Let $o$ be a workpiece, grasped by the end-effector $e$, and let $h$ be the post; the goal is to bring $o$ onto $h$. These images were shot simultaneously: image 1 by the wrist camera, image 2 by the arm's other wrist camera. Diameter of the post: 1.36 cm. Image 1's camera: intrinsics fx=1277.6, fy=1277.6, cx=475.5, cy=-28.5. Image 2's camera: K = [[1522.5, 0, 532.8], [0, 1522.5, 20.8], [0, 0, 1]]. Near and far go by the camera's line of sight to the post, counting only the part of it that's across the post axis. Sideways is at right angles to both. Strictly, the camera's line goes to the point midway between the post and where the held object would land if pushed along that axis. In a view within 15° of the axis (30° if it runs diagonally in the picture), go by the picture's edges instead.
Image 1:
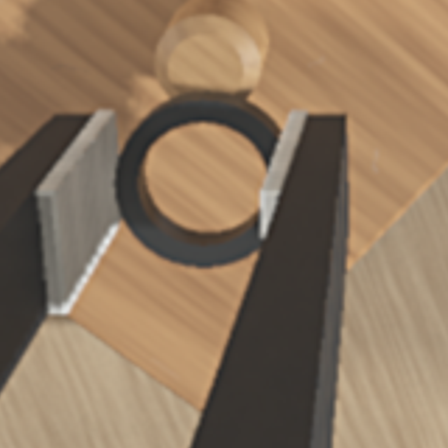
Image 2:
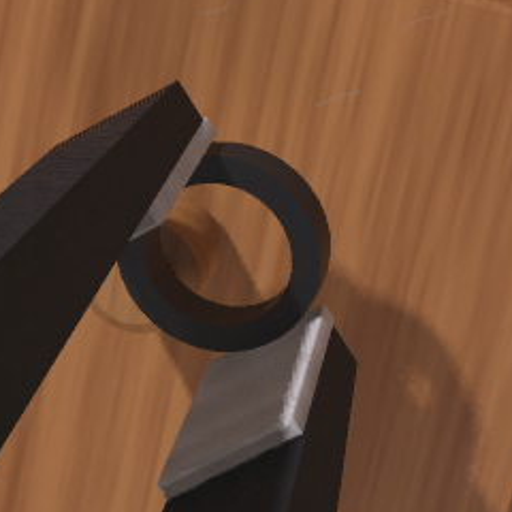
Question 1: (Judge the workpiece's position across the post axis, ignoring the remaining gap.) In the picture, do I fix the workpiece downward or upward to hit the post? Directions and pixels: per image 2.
Fix it downward in the picture.

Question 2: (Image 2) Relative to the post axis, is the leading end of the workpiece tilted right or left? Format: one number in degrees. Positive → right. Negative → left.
5

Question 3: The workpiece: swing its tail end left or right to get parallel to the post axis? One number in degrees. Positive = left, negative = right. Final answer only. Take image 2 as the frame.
-5

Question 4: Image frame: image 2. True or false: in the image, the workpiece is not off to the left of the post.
True

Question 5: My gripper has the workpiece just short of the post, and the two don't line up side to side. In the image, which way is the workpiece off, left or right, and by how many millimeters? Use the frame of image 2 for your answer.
Right, 11.6 mm
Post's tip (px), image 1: (205,70)
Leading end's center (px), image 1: (208,172)
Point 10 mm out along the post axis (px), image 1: (194,98)
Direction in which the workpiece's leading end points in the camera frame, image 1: [-0.07, -0.17, 0.98]
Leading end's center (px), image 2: (231,237)
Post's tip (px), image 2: (133,283)
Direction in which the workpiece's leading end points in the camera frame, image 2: [0.12, -0.25, 0.96]
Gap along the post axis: 0.0022 m
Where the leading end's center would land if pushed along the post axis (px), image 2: (235,230)
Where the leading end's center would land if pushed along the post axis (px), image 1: (211,165)

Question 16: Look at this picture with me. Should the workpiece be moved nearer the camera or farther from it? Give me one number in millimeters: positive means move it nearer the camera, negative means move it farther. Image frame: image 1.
+12.3 mm

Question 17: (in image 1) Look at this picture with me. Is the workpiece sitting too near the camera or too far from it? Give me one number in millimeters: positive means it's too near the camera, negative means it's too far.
-12.3 mm
